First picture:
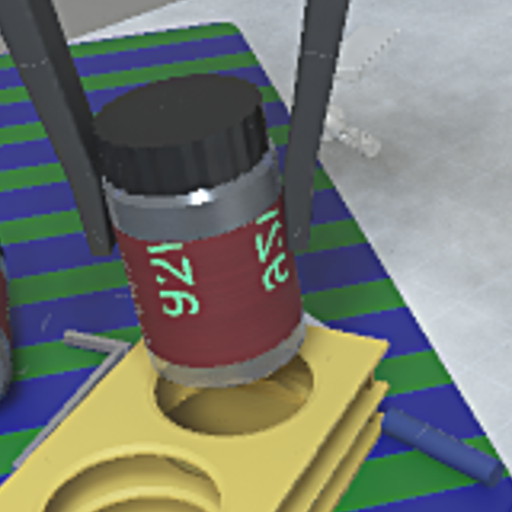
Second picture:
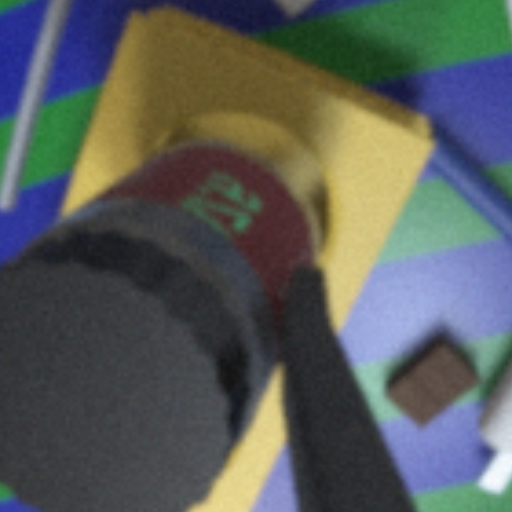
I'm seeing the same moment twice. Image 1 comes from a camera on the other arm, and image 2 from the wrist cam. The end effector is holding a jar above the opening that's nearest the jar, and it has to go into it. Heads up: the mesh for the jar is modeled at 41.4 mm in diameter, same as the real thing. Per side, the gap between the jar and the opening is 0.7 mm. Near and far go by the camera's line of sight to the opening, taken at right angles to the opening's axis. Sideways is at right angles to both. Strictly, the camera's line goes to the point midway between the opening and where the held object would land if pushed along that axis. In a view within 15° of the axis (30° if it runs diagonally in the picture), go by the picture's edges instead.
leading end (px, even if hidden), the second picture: [217, 241]
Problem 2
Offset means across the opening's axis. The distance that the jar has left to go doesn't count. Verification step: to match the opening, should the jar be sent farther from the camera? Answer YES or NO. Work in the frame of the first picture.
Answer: YES
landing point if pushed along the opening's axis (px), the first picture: [232, 384]
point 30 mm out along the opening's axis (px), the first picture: [223, 286]
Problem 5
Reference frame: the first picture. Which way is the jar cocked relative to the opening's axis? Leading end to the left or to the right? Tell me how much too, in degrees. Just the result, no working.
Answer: 5 degrees right
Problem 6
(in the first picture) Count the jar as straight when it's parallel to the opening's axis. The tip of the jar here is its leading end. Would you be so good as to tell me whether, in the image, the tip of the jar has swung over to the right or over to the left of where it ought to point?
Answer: It has swung 5° over to the right.
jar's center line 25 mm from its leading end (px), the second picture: [177, 288]
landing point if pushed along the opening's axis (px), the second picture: [228, 222]
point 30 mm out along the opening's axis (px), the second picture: [199, 264]
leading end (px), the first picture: [228, 345]
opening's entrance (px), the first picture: [233, 381]
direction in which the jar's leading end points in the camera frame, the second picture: [0.10, -0.48, 0.87]
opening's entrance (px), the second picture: [228, 215]
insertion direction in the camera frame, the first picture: [0.06, 0.81, 0.59]
